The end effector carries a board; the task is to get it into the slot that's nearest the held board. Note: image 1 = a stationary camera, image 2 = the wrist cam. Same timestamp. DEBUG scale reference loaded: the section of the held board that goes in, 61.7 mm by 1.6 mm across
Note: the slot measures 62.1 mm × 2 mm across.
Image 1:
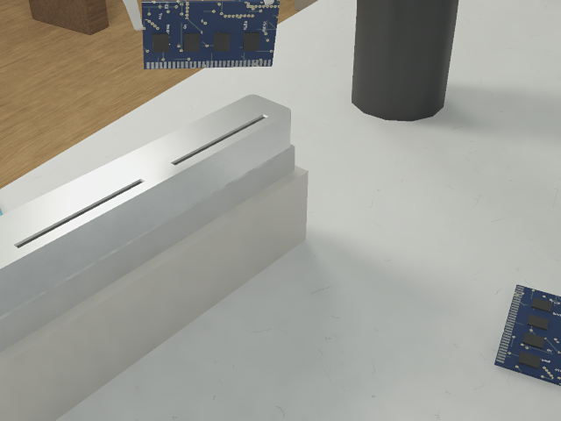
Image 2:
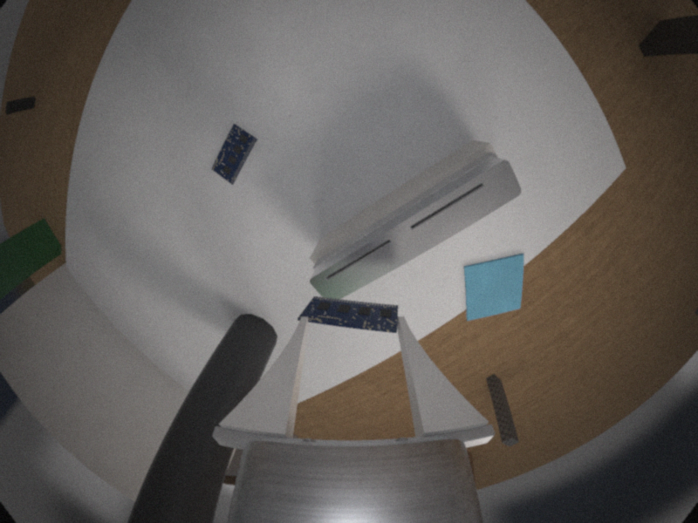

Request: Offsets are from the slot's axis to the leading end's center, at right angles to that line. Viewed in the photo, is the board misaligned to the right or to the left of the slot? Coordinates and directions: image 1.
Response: Left
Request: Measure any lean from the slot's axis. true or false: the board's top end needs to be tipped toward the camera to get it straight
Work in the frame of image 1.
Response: false
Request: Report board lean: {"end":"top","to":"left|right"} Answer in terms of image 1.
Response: {"end":"top","to":"right"}
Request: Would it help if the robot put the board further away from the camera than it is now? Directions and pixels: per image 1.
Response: No
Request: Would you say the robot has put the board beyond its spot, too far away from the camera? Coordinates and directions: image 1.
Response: Yes
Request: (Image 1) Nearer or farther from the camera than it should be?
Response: farther
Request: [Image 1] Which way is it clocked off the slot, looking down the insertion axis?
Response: Clockwise
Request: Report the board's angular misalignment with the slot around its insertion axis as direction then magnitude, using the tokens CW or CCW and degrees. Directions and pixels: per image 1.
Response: CW 37
